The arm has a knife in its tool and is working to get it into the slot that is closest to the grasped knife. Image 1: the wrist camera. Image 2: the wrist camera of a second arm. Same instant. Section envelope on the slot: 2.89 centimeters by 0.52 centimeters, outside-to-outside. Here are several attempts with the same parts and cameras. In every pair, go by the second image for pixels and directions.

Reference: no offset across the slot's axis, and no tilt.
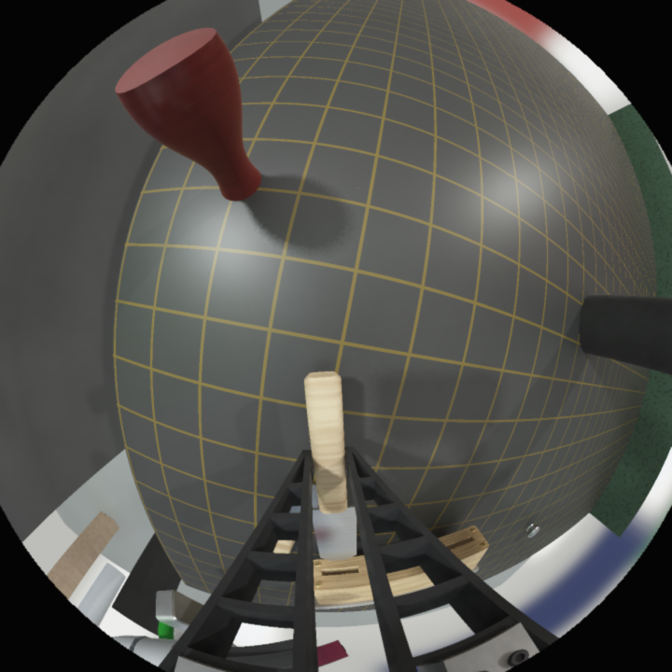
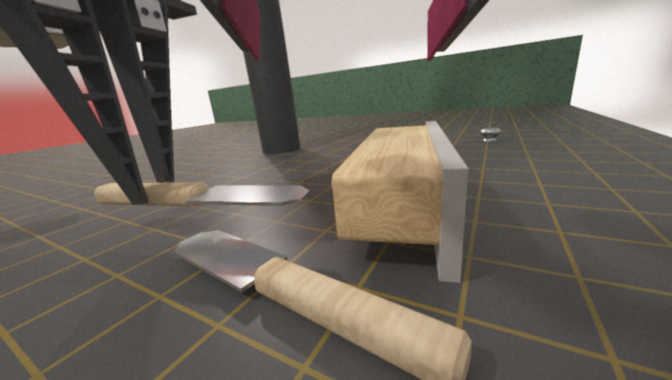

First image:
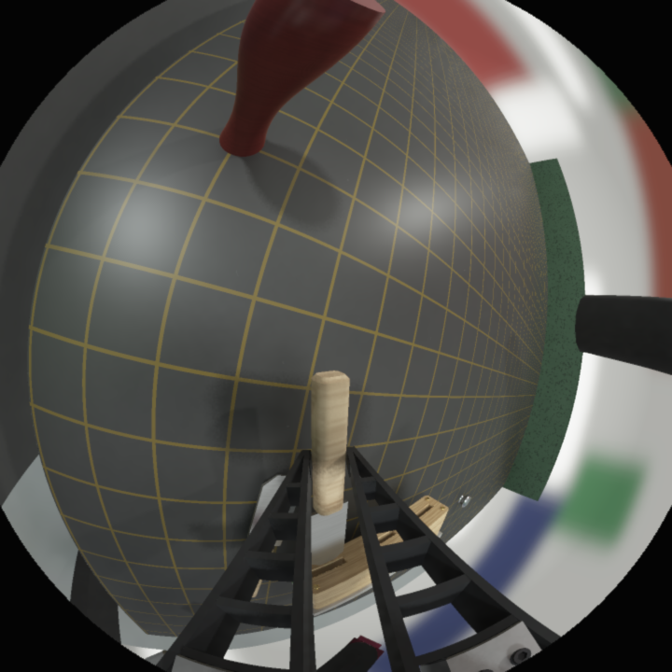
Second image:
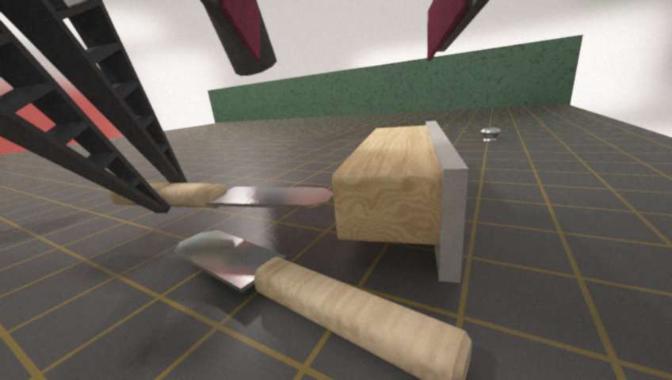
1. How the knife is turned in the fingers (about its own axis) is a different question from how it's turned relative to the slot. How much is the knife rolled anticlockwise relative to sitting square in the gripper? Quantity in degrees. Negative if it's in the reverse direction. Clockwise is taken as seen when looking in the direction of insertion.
28.0
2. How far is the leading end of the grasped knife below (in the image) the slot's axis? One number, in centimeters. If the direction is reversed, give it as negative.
0.12
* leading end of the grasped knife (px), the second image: [330, 197]
